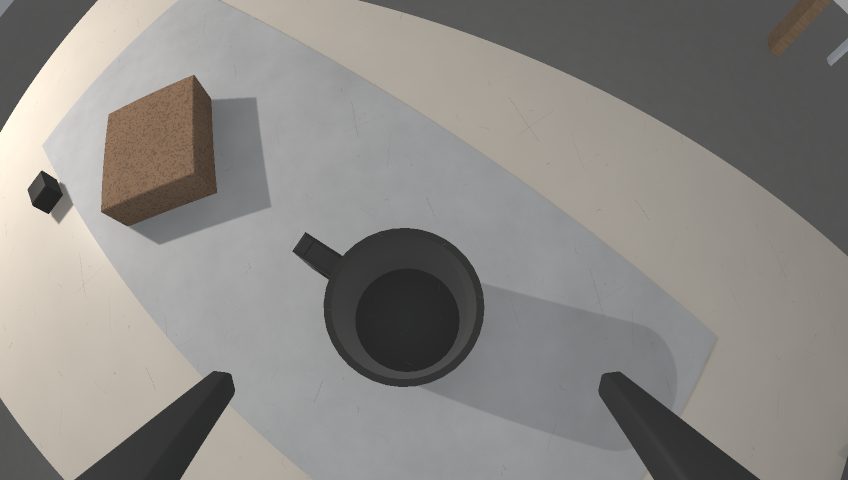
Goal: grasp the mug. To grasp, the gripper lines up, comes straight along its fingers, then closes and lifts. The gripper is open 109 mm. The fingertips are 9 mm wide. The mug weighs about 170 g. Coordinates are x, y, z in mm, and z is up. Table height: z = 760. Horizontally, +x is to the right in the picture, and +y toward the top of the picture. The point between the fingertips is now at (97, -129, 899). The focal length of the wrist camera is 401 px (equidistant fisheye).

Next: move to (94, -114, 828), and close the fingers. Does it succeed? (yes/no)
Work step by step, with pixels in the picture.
Open fingertips: (293, 341) and (527, 342)
Their height above the table: 68 mm
Way in: clear.
The fingers overlap it by 11 mm from their tips.
Width at the pads: 63 mm
Once gripped, the pads press on it about 20° from head-on.
Weight: about 170 g
Center of mass: (396, 309)
The pads can hold that.
Answer: yes

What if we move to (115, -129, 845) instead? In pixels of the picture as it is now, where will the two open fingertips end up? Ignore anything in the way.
(328, 378) and (584, 373)

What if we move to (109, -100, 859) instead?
(309, 304) and (581, 302)

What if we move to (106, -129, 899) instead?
(261, 386) and (626, 379)

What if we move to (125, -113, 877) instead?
(337, 337) and (638, 328)
